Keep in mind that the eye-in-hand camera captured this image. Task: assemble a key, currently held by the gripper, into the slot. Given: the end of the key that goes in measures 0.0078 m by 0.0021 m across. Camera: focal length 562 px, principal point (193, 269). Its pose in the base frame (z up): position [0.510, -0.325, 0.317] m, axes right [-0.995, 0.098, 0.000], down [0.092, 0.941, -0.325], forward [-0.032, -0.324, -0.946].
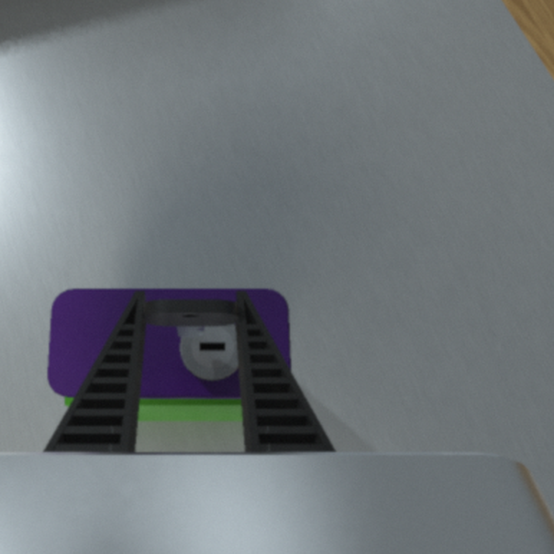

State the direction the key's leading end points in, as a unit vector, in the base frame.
[-0.01, -0.09, -1.00]
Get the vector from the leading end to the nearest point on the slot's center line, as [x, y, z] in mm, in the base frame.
[-6.5, 3.9, -0.3]
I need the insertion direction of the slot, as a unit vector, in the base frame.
[-0.01, -0.09, -1.00]
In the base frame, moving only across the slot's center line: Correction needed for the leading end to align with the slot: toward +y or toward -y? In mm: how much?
4 mm +y
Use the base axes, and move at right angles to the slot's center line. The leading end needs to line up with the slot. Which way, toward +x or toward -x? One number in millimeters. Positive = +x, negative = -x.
-6
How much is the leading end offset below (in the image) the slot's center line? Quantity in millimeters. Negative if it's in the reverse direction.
-3
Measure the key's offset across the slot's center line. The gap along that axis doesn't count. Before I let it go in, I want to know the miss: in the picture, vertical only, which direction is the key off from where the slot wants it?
Up
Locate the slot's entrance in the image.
(212, 346)
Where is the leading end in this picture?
(191, 333)
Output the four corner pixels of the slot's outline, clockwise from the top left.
(199, 342), (225, 342), (225, 350), (199, 350)
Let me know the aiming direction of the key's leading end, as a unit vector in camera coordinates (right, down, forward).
[0.00, 0.23, 0.97]
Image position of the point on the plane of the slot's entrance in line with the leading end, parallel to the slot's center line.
(191, 336)
